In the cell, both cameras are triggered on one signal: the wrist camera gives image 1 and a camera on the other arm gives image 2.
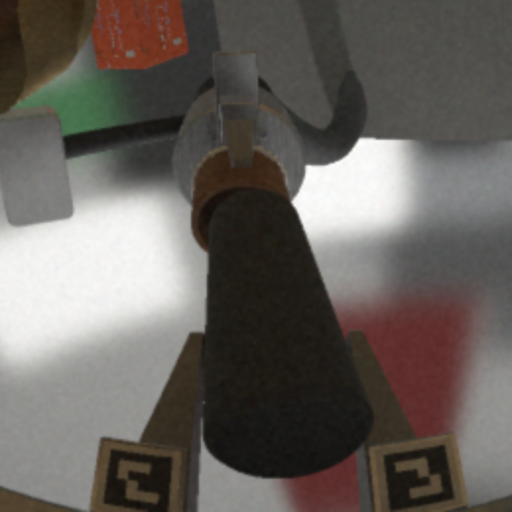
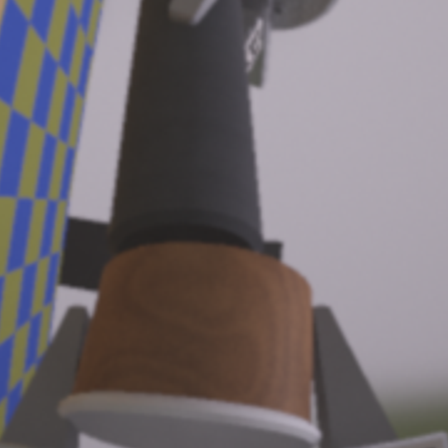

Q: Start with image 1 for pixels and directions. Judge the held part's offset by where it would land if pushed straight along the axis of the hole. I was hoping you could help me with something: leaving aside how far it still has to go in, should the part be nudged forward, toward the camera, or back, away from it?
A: back
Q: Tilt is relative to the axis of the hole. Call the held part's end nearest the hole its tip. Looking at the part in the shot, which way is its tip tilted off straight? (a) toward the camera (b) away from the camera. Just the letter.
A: b
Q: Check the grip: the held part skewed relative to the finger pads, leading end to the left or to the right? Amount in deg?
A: left, 5.8 deg
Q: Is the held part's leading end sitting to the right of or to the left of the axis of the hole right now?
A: right
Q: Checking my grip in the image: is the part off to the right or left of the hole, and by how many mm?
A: Right, 4 mm
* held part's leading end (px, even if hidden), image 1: (255, 227)
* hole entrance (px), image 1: (242, 225)
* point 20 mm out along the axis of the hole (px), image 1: (245, 258)
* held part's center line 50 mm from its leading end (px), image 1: (269, 318)
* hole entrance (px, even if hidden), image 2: (206, 292)
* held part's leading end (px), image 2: (185, 258)
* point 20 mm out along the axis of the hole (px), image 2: (217, 207)
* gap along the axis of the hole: 0.009 m
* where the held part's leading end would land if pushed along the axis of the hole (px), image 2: (178, 298)
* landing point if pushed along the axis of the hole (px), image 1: (253, 212)
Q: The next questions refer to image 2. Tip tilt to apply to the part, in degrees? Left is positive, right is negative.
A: +6.6°
